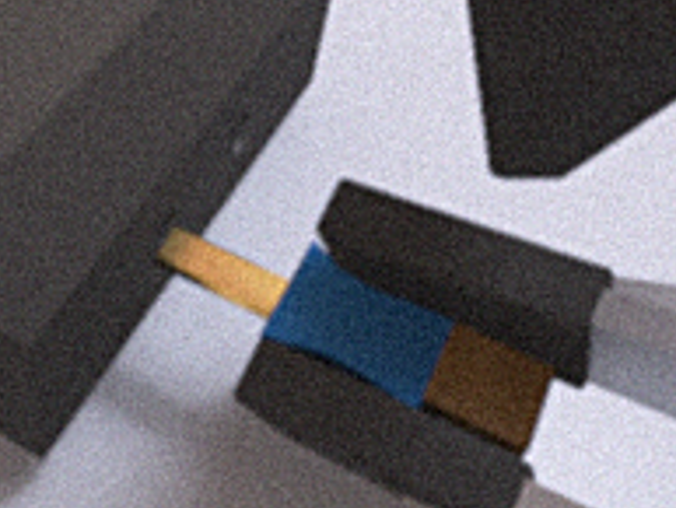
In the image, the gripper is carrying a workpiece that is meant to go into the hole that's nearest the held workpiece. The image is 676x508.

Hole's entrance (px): [163, 227]
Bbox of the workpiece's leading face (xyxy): [153, 226, 177, 264]
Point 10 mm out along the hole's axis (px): [226, 257]
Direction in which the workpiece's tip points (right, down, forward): [-0.85, -0.39, 0.34]
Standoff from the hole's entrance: 1.8 mm
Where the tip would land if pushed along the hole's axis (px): [155, 239]

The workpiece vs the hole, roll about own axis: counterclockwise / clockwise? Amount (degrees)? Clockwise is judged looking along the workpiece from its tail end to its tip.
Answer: Unclear from this view: probably between 5° clockwise and 29° counterclockwise. I'd look again from closer, or from another side.

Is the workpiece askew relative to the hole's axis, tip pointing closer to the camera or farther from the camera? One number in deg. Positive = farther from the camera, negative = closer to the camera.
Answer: 0

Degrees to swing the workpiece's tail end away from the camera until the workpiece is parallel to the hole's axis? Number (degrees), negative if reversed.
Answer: 0

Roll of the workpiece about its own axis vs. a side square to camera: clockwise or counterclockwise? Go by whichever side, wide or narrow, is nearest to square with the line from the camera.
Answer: Clockwise

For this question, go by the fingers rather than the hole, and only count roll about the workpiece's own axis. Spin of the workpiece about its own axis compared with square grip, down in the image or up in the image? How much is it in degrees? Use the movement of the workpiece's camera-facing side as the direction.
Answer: Unclear from this view: probably between 28° up and 6° down. I'd look again from closer, or from another side.

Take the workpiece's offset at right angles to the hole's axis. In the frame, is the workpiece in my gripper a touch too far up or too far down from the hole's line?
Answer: down

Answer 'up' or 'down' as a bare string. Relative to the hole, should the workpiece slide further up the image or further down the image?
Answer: up
